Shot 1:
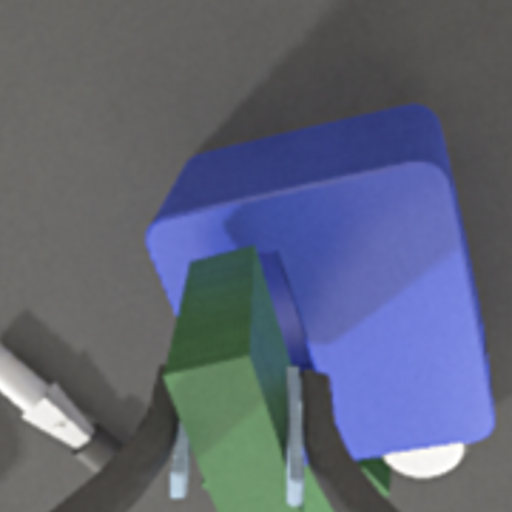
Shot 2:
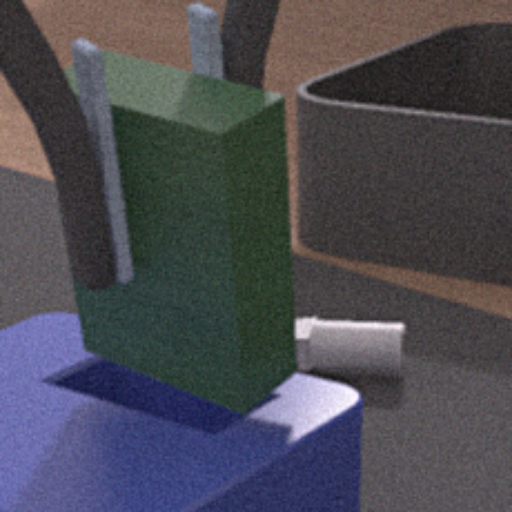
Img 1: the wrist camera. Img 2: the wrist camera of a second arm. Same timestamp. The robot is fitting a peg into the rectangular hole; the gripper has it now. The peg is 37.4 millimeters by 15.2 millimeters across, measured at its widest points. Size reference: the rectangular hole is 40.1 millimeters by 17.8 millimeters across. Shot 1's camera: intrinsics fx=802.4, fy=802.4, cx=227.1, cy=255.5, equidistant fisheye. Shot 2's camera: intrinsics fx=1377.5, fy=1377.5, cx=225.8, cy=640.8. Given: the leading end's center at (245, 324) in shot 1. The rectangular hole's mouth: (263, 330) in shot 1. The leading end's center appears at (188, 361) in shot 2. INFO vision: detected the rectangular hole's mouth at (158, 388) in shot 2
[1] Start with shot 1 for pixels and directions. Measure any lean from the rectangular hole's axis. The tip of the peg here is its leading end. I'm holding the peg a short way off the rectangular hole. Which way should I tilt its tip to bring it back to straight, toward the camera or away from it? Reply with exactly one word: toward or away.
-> toward
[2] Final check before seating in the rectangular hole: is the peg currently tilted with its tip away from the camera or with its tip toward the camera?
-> It is tilted with its tip 9° away from the camera.
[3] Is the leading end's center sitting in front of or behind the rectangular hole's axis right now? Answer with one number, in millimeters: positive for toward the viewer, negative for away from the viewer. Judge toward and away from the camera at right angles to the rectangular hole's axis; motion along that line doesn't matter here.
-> 5
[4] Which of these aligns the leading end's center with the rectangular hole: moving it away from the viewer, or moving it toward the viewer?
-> Away
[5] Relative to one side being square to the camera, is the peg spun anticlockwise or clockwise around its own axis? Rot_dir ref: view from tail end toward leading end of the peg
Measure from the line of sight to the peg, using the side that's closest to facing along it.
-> Anticlockwise
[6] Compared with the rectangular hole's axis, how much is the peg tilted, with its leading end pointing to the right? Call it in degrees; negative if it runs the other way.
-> -6
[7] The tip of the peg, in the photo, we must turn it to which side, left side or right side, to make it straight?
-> right
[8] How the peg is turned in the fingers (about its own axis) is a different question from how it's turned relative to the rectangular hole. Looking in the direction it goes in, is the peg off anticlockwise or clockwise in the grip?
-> anticlockwise
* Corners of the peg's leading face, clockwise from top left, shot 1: (189, 261), (254, 244), (296, 383), (236, 397)
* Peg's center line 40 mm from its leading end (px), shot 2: (164, 145)
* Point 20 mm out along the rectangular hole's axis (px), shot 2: (150, 281)
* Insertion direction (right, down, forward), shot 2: [0.04, 0.83, 0.55]
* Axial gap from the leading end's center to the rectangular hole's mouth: 6 mm
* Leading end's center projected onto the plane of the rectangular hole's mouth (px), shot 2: (190, 392)
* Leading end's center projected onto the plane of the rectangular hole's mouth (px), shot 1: (249, 310)
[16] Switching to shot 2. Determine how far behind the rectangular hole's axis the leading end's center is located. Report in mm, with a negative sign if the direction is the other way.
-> -3
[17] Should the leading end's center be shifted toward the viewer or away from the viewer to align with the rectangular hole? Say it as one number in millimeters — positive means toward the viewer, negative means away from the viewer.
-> -3
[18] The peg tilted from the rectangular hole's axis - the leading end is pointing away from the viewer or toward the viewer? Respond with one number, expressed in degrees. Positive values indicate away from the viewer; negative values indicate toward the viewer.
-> 11
